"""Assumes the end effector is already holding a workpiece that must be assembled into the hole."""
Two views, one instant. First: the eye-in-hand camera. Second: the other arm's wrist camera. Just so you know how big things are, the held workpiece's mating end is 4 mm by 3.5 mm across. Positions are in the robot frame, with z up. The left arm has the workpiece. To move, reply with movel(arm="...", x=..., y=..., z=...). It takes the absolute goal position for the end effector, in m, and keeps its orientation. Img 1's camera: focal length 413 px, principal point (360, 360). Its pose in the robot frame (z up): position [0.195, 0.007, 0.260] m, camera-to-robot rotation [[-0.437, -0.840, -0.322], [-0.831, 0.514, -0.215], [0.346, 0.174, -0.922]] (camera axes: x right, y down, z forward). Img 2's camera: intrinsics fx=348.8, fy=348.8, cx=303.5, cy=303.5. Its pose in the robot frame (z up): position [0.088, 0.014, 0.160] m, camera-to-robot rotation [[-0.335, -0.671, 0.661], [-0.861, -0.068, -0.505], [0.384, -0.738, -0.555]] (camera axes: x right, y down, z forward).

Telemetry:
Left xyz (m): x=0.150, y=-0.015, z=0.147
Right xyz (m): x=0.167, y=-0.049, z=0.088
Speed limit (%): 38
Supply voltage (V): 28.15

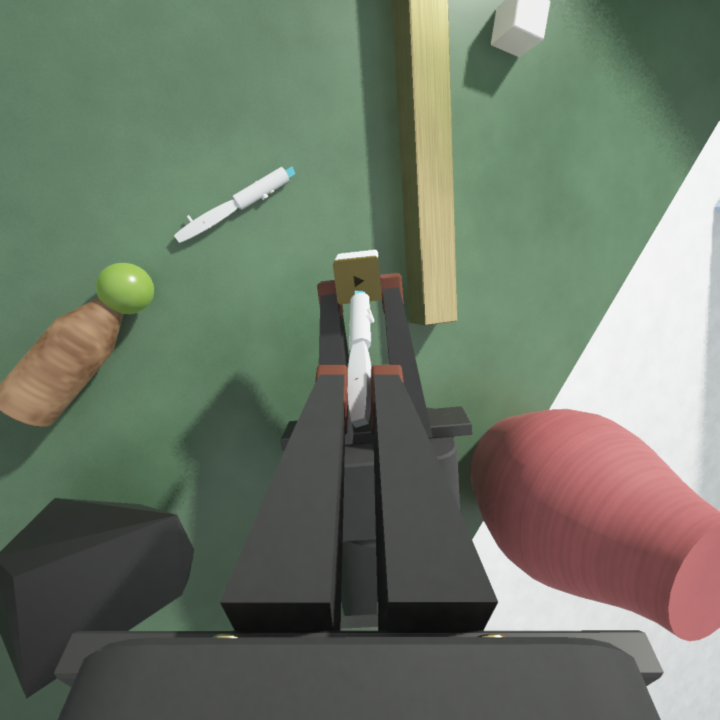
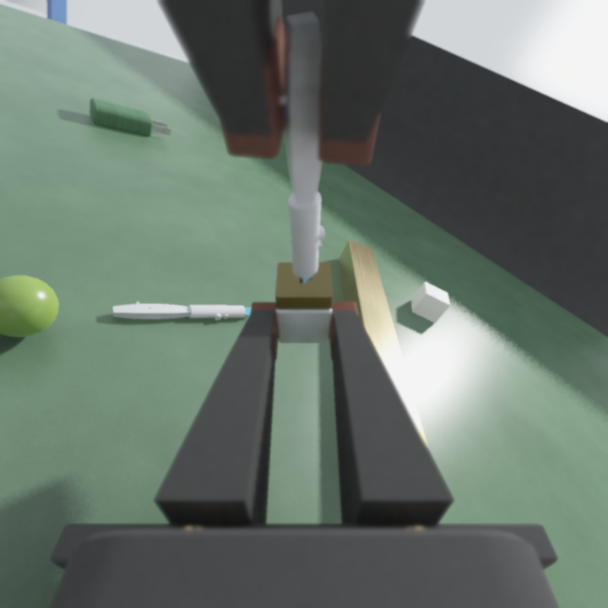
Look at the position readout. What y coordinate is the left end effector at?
-0.015
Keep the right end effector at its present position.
movel(arm="right", x=0.167, y=-0.049, z=0.088)
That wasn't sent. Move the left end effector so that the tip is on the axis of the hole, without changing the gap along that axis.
movel(arm="left", x=0.154, y=-0.016, z=0.147)
